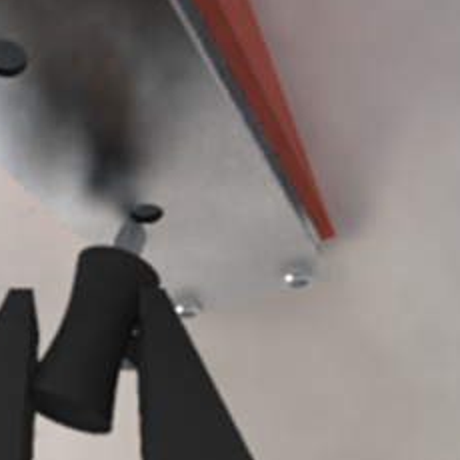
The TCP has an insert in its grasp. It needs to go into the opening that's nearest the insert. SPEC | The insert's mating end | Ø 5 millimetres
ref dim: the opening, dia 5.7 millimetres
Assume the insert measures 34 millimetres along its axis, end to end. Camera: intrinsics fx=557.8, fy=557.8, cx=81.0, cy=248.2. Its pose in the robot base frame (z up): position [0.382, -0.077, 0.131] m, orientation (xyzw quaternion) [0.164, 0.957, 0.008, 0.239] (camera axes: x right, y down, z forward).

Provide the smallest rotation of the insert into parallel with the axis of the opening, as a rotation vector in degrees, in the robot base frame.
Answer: [-10, -10, 14]

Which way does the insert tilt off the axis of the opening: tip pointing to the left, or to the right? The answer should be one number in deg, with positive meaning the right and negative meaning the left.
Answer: 19.6

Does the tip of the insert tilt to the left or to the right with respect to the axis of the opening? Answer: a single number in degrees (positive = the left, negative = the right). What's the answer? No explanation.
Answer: -19.6

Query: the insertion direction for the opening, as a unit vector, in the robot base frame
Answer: [0.00, -0.81, -0.58]

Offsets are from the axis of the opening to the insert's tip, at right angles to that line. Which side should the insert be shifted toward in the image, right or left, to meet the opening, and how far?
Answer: Right, 2.2 mm

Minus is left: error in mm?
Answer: -2.2 mm

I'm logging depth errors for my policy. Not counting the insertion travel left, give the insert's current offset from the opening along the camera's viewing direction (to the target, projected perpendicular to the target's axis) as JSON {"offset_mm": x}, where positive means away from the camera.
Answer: {"offset_mm": 1.9}

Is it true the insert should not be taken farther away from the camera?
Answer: Yes
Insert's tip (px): [134, 229]
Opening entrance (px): [146, 214]
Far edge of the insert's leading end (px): [135, 236]
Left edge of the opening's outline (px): [130, 215]
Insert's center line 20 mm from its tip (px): [96, 328]
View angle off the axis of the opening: 52.1°
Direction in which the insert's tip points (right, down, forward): [0.34, -0.78, 0.52]
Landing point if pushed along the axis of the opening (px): [134, 222]
